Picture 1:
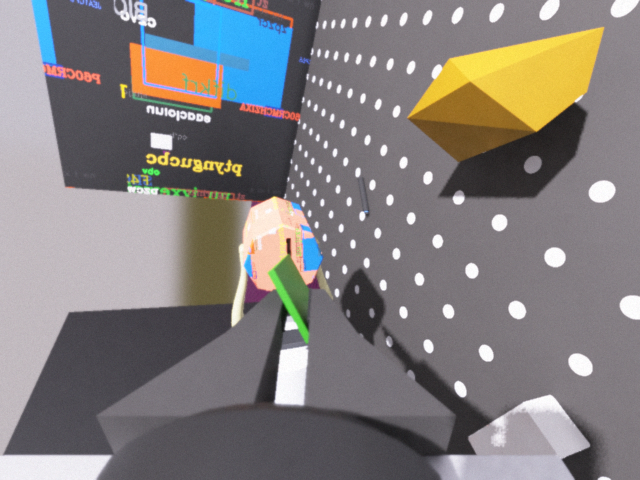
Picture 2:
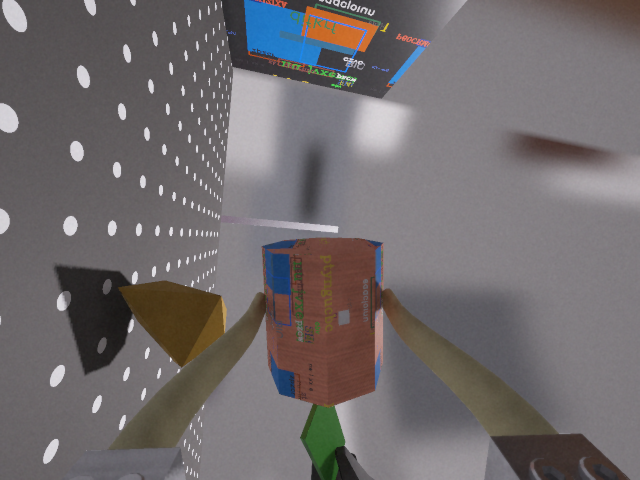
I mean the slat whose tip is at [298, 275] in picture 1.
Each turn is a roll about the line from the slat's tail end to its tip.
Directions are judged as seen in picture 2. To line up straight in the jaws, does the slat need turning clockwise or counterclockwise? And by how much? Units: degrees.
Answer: counterclockwise, 29°

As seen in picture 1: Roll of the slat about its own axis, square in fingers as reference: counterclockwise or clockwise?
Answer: counterclockwise

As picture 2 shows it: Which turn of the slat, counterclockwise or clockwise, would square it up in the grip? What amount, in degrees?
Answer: counterclockwise, 29°
